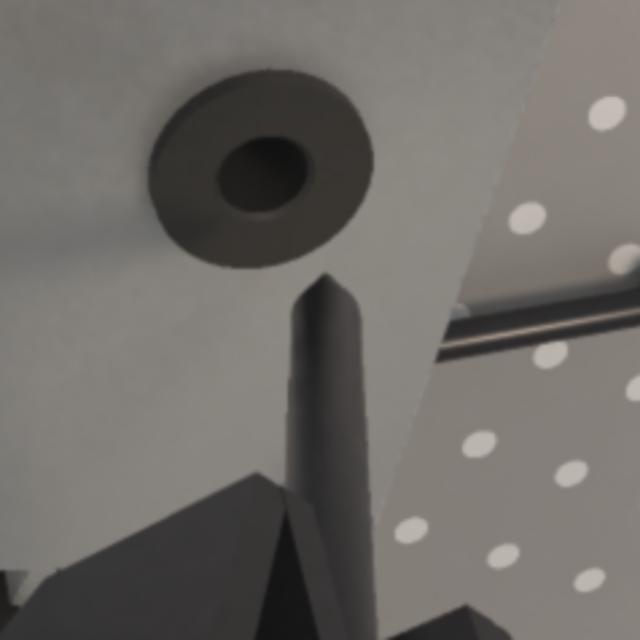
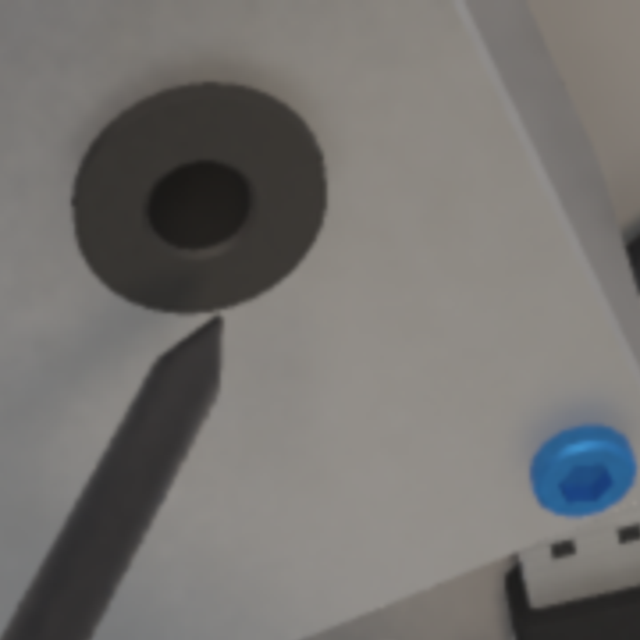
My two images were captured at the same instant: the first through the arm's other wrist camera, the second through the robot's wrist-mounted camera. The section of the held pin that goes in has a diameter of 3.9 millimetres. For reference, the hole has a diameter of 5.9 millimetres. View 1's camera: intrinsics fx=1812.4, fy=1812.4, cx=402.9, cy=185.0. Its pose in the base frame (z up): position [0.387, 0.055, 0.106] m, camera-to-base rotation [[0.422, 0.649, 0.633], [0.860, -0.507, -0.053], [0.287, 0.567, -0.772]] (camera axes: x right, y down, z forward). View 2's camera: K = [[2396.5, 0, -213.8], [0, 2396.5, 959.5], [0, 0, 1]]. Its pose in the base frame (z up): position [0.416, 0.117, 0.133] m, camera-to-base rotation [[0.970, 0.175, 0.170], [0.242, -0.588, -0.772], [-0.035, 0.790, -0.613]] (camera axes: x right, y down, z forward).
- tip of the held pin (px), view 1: (325, 277)
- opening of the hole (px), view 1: (264, 178)
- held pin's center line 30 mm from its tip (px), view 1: (327, 541)
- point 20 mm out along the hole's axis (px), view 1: (347, 384)
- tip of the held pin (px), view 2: (218, 319)
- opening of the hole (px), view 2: (199, 210)
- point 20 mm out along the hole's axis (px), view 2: (226, 440)
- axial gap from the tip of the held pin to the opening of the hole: 12 mm
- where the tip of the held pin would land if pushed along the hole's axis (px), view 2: (203, 192)
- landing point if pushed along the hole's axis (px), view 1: (279, 166)
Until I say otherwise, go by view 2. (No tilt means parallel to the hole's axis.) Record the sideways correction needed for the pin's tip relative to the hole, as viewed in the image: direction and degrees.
Left, 21.2°
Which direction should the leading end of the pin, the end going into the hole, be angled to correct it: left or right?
left
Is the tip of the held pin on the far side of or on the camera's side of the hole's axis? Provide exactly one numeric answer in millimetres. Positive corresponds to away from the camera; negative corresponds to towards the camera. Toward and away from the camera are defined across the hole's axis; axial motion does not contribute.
-1
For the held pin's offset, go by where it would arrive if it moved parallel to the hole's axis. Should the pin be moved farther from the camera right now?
Yes
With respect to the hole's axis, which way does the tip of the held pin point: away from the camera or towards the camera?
away
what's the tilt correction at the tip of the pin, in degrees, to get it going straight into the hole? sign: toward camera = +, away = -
+6.1°
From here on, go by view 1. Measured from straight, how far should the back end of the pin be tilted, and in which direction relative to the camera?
20.4°, away from the camera
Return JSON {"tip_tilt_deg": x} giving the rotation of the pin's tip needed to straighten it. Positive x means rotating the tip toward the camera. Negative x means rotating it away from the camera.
{"tip_tilt_deg": 20.4}
